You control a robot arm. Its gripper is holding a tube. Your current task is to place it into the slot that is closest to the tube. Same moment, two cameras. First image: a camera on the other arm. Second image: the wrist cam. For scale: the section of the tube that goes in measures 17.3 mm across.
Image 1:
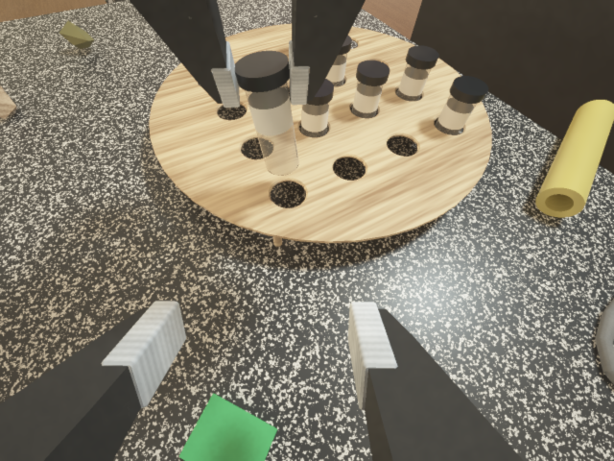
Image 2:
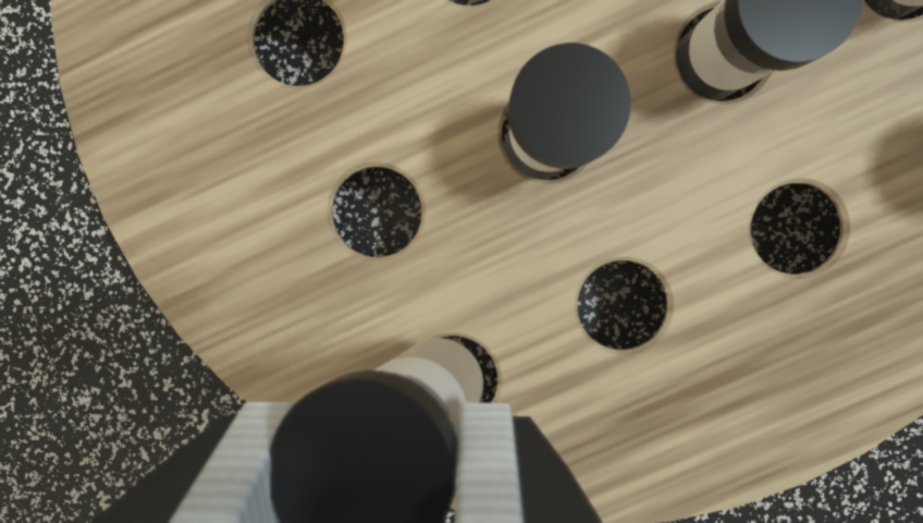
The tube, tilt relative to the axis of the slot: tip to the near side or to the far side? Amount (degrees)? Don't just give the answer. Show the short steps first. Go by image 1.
If it were straight, the tube would be seen about 45° from end-on
It's seen about 49° from end-on
Its tail end leans 49 - 45 = 4° to the far side, so its tip points to the near side
So: Near side, 4°
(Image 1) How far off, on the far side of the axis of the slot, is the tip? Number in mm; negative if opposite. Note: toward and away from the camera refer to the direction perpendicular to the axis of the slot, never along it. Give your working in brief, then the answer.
Image 1: tip at (282, 165), slot at (288, 192)
Image 2: tip at (439, 381), slot at (453, 381)
Let g be the gap along the axis, d the offset away from image 1's camera, and s the offset to the right in image 1
s ≈ -2.1 mm
In image 1 it looks 14.4 mm out along the axis: 0.63 g + 0.77 d + 0.01 s = 14.4
In image 2 it looks 0.5 mm out along the axis: 0.26 g - 0.96 d - 0.11 s = 0.5
Solving: g = 17.5 mm, d = 4.4 mm
So: 4.4
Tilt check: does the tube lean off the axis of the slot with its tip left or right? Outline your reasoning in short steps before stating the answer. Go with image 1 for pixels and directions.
Tip at (282, 165)
50 mm back along its center line: (261, 64)
If it were straight, that would be at (276, 67)
The difference has a component of 15.7 px left
At about 2.69 px/mm, that's 15.7 / 2.69 = 5.8 mm
Its tail end leans asin(5.8 / 50) = 7° that way, so its tip points right
So: Right
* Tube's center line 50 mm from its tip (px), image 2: (359, 475)
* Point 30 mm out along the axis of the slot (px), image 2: (447, 427)
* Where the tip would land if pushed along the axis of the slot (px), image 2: (444, 361)
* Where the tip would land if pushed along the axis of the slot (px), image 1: (284, 186)
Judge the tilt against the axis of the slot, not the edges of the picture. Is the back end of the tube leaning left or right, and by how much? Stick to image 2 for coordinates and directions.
Left, 7°
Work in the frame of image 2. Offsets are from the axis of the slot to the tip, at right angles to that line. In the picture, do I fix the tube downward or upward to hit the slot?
Fix it downward in the picture.
